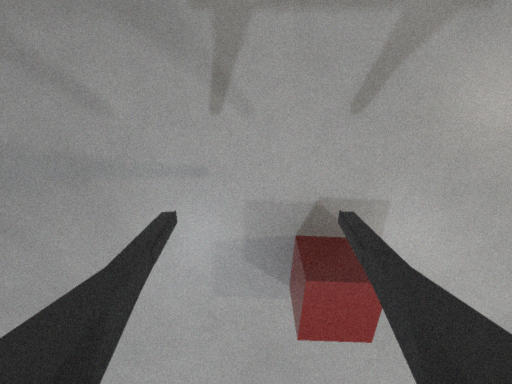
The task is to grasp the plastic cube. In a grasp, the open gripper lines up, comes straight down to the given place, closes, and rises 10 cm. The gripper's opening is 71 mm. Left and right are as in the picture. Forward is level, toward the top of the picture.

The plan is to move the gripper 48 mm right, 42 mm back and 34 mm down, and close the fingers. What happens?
A finger catches its edge, and pushes it aside.
